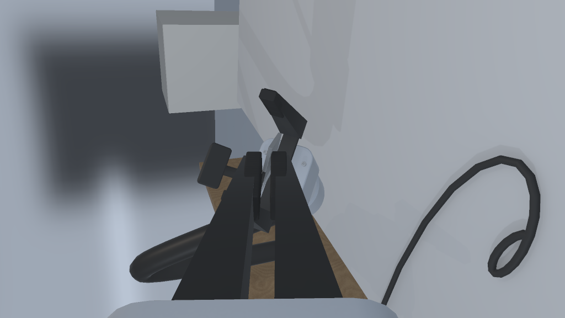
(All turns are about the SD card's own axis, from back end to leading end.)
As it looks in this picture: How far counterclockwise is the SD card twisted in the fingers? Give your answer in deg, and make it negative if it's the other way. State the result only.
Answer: -15.2
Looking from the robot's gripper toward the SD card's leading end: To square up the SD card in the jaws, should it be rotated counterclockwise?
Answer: Yes
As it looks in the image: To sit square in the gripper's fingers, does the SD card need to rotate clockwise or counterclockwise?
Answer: Counterclockwise
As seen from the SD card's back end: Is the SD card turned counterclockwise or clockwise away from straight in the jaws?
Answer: Clockwise
